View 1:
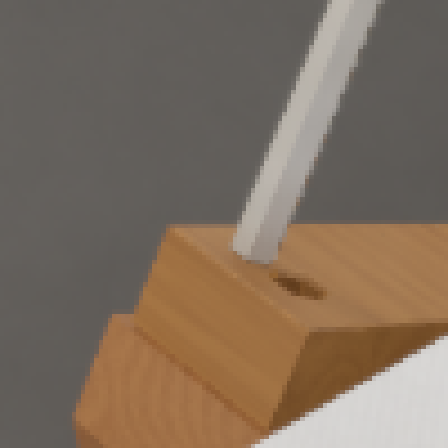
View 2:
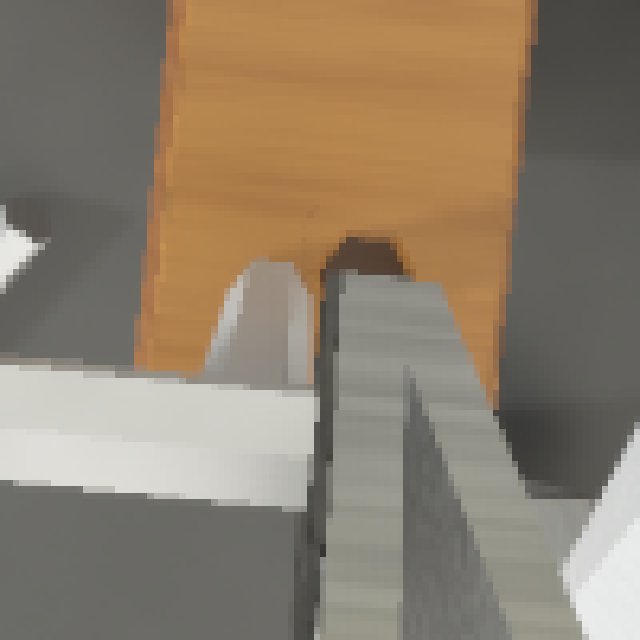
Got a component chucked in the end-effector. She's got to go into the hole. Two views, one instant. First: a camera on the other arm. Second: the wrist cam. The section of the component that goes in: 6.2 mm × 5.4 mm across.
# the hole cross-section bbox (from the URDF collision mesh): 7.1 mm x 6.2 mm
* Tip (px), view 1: (251, 255)
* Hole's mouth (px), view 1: (298, 284)
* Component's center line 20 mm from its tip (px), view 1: (311, 111)
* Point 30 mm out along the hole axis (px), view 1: (390, 64)
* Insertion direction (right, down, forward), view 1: [-0.37, 0.87, 0.32]
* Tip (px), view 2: (269, 296)
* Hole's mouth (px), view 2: (364, 280)
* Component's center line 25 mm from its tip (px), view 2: (263, 337)
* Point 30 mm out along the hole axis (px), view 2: (378, 333)
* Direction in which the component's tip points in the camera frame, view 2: [-0.02, 0.00, 1.00]
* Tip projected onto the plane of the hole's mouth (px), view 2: (269, 296)
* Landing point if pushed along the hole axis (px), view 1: (251, 257)
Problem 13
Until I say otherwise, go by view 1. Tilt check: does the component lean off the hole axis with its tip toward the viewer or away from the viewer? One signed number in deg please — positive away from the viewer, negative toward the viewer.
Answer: -1
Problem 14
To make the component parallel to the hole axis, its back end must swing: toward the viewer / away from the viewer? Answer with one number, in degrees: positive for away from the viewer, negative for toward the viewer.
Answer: -1
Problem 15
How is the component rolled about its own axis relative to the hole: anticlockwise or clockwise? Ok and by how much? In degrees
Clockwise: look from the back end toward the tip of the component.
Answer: 0°
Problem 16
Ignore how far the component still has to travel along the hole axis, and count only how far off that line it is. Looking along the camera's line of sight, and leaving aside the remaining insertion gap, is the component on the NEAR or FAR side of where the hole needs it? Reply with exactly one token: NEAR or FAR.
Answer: FAR
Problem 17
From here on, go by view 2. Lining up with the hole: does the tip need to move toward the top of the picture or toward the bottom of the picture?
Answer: Up
